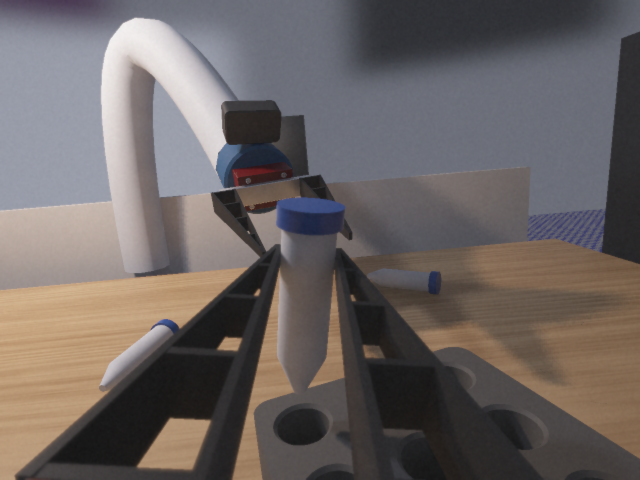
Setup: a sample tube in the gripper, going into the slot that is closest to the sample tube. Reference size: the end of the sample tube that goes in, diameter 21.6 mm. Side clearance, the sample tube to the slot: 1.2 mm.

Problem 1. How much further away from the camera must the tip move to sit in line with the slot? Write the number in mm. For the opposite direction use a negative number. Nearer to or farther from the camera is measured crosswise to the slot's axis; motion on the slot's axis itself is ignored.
-1
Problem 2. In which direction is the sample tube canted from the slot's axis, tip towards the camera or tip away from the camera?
away
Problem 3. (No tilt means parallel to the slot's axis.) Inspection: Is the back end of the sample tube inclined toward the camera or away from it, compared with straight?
The back end is inclined 6° toward the camera.
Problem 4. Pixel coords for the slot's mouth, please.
(303, 422)
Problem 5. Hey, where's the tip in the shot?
(299, 390)
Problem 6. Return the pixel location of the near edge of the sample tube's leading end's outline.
(299, 394)
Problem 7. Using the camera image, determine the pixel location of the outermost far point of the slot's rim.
(301, 405)
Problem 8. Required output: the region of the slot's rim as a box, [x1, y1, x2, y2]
[276, 405, 329, 442]
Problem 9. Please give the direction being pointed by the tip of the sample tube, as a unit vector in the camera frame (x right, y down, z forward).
[-0.07, 0.95, 0.31]
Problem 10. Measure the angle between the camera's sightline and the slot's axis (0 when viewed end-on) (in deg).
51°
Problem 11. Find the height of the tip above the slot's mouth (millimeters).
16 mm
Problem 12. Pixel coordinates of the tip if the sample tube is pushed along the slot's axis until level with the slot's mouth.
(302, 421)
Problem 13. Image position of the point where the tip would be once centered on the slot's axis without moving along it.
(299, 391)
